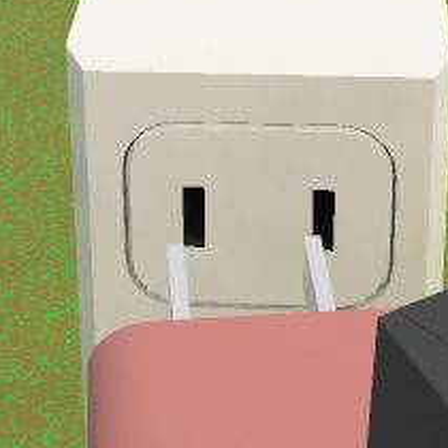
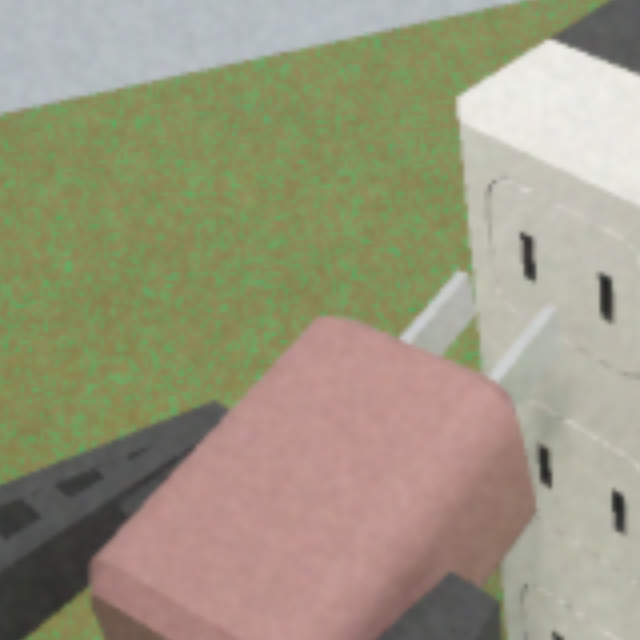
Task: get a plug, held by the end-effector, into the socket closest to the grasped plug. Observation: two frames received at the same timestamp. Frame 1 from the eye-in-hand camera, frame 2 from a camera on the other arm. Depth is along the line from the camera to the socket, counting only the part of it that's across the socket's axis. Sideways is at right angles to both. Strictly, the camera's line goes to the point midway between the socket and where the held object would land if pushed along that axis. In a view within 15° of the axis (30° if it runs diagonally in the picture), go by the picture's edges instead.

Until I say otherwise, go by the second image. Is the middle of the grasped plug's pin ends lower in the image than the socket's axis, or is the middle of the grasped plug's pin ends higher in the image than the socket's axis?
Higher
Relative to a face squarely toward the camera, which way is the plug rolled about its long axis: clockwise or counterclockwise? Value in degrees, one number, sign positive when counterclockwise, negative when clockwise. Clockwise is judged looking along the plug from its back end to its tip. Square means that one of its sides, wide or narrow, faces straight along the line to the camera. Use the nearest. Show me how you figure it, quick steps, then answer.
Across its tip, its midline runs from (464, 287) to (561, 326)
Square to the camera, that would run from (467, 266) to (557, 347)
So it's rolled about 35° counterclockwise
So: 35
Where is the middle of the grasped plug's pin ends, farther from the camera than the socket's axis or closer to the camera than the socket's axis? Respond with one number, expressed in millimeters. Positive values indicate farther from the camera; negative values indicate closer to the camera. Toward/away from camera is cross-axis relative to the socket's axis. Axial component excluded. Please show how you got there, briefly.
The second image: tip at (512, 306), socket at (566, 277)
The first image: tip at (243, 263), socket at (258, 218)
Let g be the gap along the axis, d the offset away from the second image's camera, and s the offset downward in the second image
s ≈ -1.3 mm
In the second image it looks 7.2 mm out along the axis: 0.82 g + 0.57 d = 7.2
In the first image it looks -1.2 mm across the axis (right is positive): -0.62 d + 0.78 s = -1.2
Solving: g = 8.6 mm, d = 0.3 mm
So: 0.3
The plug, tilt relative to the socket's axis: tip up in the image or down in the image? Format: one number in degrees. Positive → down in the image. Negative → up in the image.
-11
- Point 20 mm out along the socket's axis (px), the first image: (251, 344)
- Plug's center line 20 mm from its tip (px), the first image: (267, 426)
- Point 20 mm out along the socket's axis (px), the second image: (453, 366)
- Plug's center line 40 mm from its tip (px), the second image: (298, 568)
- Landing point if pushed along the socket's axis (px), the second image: (559, 269)
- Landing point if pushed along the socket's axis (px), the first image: (246, 213)
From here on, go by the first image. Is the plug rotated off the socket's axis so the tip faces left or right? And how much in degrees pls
Left, 8 degrees
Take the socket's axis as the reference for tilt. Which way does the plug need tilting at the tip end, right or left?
Right
